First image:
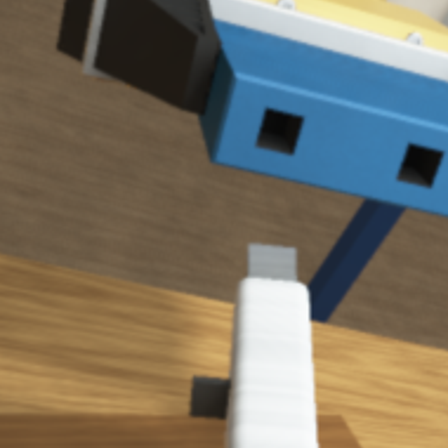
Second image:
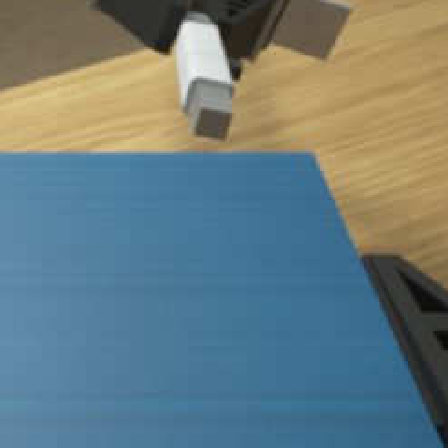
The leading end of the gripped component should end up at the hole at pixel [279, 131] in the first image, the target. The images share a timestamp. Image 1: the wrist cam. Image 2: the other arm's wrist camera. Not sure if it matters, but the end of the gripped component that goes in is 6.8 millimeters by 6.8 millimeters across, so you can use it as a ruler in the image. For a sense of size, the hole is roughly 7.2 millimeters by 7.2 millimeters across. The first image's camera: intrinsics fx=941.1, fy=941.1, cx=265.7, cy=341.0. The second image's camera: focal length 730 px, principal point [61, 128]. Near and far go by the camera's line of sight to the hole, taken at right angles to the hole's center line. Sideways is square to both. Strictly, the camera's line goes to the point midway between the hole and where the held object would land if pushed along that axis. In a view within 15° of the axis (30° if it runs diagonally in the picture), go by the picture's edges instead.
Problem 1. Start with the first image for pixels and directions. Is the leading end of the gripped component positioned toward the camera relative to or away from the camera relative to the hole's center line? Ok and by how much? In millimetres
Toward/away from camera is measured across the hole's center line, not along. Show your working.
The first image: leading end at [269, 264], hole at [279, 131]
The second image: leading end at [213, 124], hole at [236, 187]
Let g be the gap along the axis, d the offset away from the first image's camera, and s the offset to the right in the first image
s ≈ -9.8 mm
In the first image it looks 16.1 mm out along the axis: 0.31 g + 0.95 d + 0.09 s = 16.1
In the second image it looks 13.5 mm out along the axis: 0.69 g - 0.39 d + 0.61 s = 13.5
Solving: g = 32.4 mm, d = 7.3 mm
So: away, 7.3 mm

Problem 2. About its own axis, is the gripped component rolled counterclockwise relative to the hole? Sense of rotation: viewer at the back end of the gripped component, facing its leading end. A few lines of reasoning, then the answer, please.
Across its leading end, its midline runs from [246, 262] to [292, 266]
Matched to the hole, that would run from [247, 258] to [291, 269]
So it's rolled about 9° counterclockwise
So: yes

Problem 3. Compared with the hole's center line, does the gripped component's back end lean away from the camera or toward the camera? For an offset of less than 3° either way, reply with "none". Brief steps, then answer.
Leading end at [269, 264]
30 mm back along its center line: [269, 392]
If it were straight, that would be at [304, 364]
The difference has a component of 15.0 px away from the camera
At about 7.0 px/mm, that's 15.0 / 7.0 = 2.1 mm
Its back end leans asin(2.1 / 30) = 4° that way, so its leading end points toward the camera
So: away
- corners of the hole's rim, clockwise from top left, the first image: [265, 107], [305, 116], [293, 156], [254, 146]
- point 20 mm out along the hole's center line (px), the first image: [298, 167]
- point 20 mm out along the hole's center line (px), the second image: [214, 113]
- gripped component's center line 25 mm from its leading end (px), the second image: [203, 76]
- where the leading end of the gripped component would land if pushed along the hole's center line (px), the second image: [245, 240]
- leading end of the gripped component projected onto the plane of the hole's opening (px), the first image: [244, 191]
